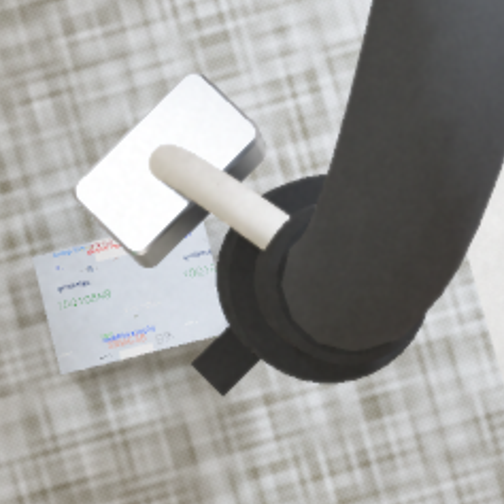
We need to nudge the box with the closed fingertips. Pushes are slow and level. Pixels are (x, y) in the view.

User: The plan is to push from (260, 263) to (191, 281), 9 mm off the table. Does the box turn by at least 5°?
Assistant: No.
